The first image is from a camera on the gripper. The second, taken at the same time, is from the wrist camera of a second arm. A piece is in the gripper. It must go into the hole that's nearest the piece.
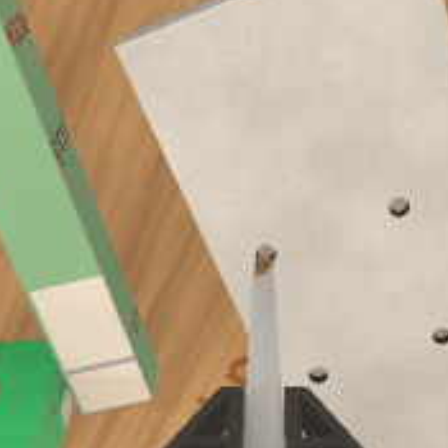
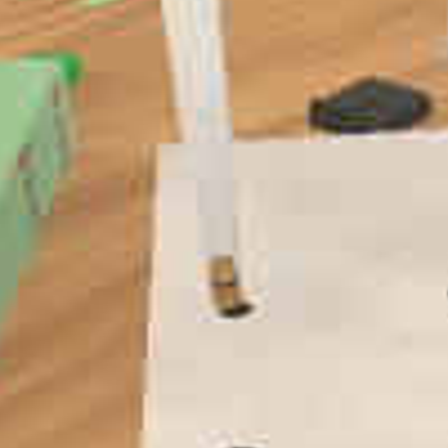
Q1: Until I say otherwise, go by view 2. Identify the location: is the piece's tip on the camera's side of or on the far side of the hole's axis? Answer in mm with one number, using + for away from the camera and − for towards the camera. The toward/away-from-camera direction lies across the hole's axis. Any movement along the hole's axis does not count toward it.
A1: -0.9
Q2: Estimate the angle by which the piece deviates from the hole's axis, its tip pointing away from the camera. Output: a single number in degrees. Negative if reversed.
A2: 3
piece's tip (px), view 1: [263, 262]
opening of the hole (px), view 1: [265, 254]
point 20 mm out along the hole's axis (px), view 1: [265, 295]
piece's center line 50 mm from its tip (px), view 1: [263, 396]
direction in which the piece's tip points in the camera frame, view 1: [0.00, -0.59, 0.80]
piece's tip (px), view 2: [227, 300]
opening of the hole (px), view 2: [235, 309]
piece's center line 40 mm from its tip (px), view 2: [194, 31]
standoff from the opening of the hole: 2.0 mm
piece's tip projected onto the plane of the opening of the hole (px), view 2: [228, 312]
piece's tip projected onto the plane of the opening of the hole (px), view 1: [263, 259]
